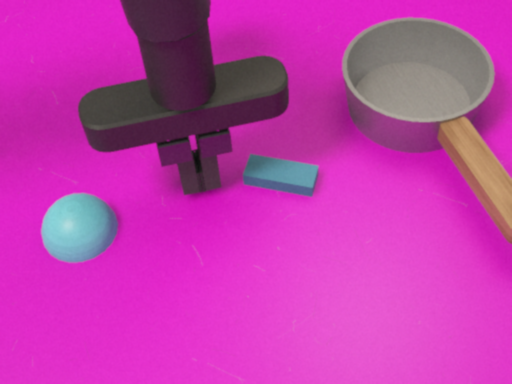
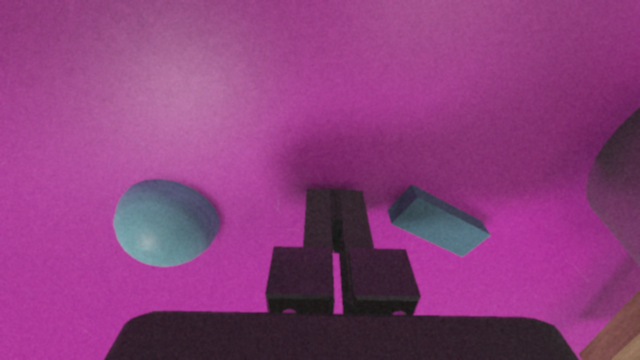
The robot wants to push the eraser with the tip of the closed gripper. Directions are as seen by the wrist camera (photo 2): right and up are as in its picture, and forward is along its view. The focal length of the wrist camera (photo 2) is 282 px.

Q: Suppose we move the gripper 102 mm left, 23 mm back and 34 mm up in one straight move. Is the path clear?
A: Yes.
